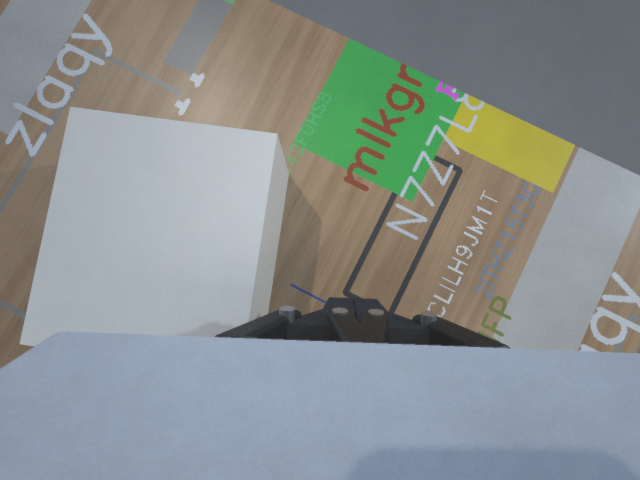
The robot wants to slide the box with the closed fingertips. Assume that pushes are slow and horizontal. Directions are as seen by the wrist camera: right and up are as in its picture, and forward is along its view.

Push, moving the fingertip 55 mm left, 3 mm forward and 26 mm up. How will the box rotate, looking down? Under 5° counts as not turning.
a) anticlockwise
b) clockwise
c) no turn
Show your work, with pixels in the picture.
The push goes from (351, 330) to (194, 254).
In the picture, it goes mostly left.
The center of mass is at (177, 244). Projected to the push's height, it's at (157, 238).
The push's line passes through the center of mass.
Pushing left, through the center of mass, slides it with almost no turn.
Answer: c
